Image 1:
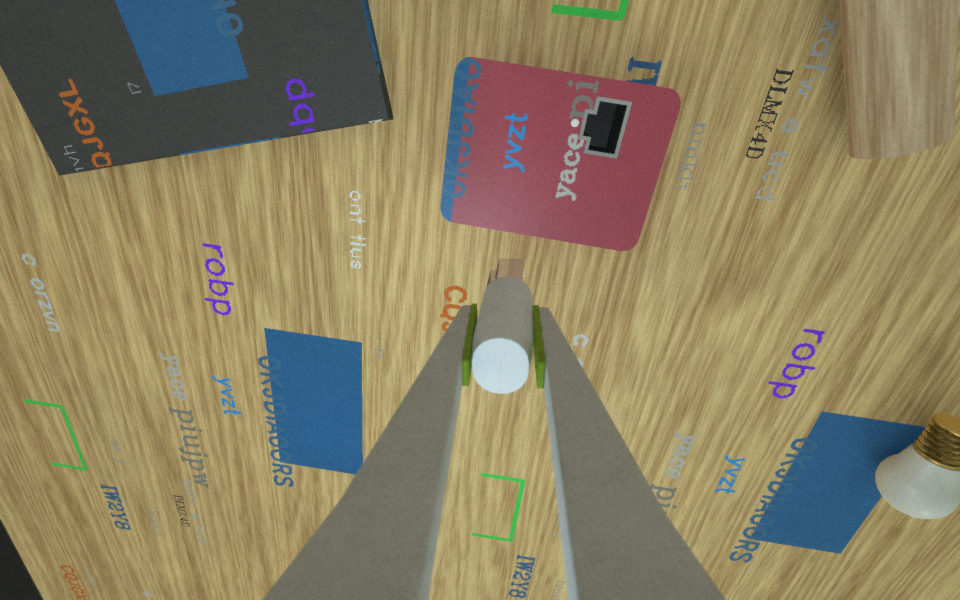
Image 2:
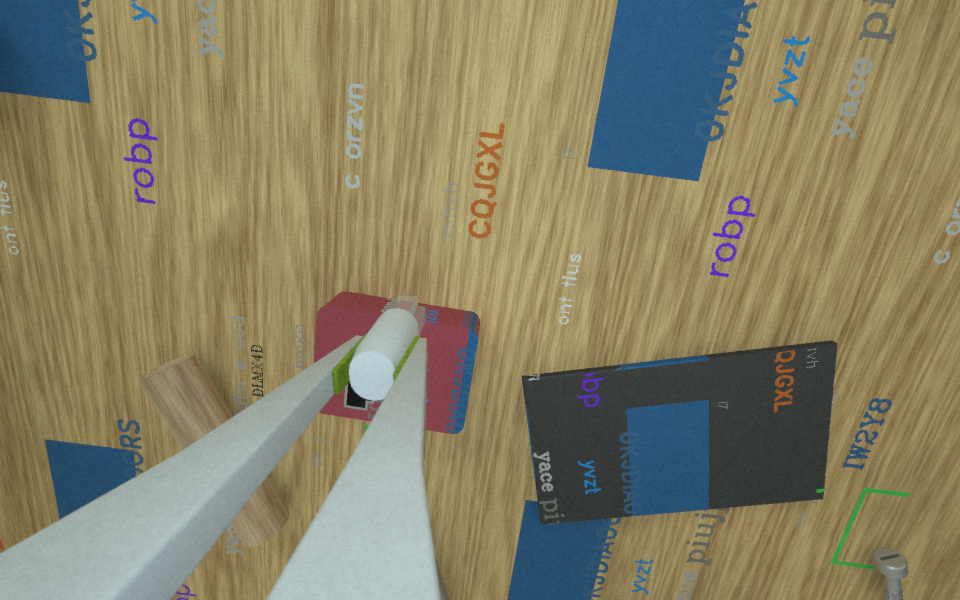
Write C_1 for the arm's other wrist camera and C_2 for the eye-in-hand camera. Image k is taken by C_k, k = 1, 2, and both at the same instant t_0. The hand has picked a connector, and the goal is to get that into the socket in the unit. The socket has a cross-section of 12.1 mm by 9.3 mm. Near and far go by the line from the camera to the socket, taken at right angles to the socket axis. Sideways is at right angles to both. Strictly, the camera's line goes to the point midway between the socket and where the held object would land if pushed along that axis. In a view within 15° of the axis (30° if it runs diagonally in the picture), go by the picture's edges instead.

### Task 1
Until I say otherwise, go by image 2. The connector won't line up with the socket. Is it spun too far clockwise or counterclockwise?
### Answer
It's spun 8.4° too far counterclockwise.
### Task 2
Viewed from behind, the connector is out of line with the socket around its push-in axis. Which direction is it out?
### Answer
Counterclockwise
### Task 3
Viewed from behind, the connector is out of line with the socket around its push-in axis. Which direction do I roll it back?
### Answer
Clockwise
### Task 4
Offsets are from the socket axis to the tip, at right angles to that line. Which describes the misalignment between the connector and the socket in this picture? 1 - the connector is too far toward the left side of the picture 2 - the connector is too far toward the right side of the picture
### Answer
2
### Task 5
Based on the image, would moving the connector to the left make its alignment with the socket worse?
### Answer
No
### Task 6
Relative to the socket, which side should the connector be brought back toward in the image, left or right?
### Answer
Left
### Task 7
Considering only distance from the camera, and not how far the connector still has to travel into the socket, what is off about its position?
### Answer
It is too close to the camera
